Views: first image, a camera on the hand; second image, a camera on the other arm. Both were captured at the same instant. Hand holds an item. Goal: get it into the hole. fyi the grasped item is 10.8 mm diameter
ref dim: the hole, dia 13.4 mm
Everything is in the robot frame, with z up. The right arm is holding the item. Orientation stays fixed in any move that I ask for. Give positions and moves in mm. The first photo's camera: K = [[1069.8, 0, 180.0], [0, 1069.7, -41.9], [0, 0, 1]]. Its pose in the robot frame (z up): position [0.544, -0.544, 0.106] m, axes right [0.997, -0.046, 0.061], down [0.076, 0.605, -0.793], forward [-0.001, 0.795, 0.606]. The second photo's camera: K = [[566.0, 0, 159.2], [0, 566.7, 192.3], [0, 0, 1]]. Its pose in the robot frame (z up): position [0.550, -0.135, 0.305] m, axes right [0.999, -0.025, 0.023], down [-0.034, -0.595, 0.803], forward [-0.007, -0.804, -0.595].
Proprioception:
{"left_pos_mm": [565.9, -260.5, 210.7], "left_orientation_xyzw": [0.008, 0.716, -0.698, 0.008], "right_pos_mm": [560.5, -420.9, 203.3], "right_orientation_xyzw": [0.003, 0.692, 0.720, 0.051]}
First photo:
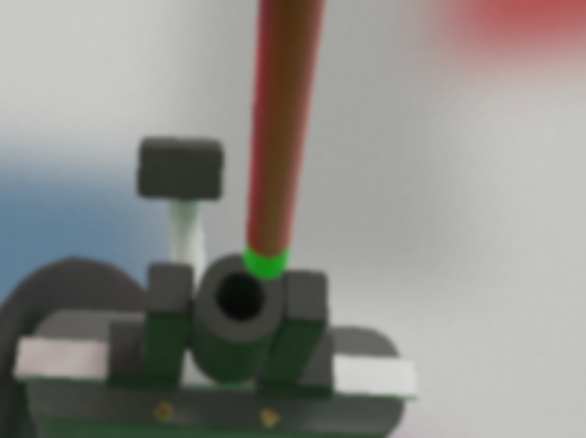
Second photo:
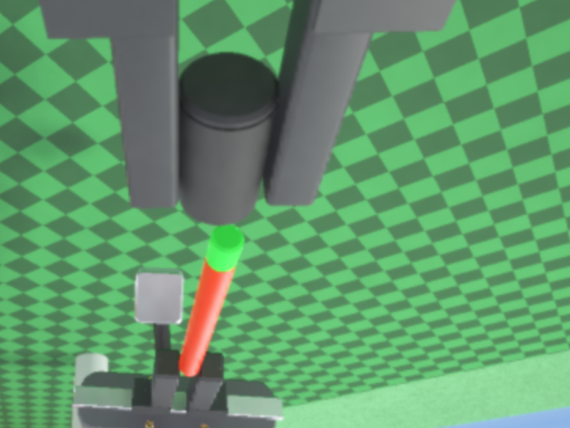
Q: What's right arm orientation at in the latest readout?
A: [0.003, 0.692, 0.720, 0.051]

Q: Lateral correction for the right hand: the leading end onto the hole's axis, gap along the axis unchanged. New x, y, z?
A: [556.1, -420.8, 200.5]

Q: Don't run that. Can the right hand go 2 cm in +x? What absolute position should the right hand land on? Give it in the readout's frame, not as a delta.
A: [580.5, -420.9, 203.3]
